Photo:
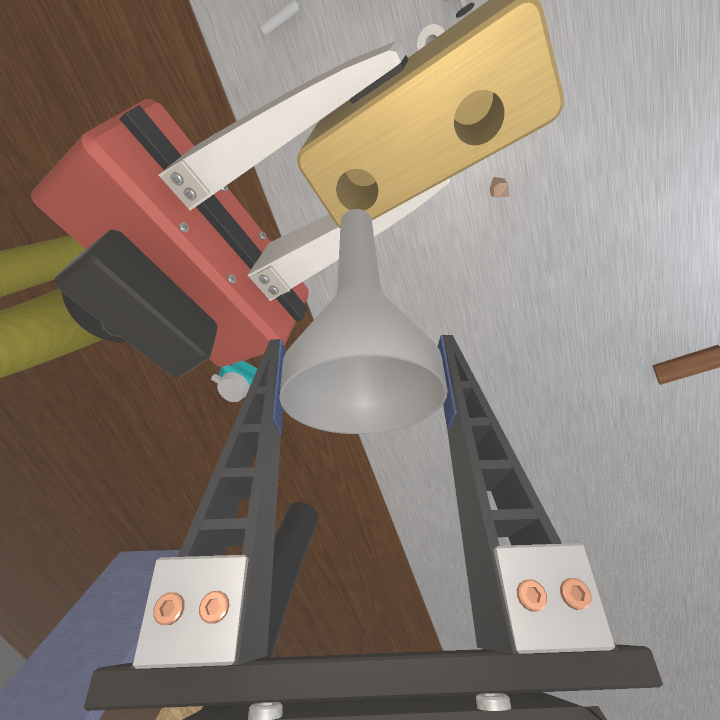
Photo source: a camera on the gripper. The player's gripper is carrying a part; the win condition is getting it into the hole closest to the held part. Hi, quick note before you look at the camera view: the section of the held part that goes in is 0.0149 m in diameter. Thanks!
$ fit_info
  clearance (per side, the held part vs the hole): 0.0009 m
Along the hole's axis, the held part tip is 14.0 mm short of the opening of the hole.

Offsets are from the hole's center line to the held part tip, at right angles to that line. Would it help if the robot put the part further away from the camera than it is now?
No

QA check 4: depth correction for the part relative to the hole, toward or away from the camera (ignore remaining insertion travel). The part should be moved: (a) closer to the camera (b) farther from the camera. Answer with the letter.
a

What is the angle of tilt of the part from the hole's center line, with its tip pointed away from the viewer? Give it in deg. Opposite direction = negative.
-11

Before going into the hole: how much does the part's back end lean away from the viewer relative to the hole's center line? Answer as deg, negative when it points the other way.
11

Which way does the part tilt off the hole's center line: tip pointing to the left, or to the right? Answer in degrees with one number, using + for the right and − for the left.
-10

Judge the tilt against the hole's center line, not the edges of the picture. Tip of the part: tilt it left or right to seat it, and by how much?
Right by 10°

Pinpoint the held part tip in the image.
[356, 222]

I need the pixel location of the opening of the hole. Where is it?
[357, 190]

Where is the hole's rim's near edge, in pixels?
[362, 169]

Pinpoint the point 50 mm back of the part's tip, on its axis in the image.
[360, 325]

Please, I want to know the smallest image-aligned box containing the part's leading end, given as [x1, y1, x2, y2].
[340, 208, 371, 235]

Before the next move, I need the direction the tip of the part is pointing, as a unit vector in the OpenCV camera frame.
[-0.03, -0.83, 0.55]

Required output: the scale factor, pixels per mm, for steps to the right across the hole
2.5

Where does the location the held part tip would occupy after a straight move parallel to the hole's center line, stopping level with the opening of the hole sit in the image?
[359, 207]
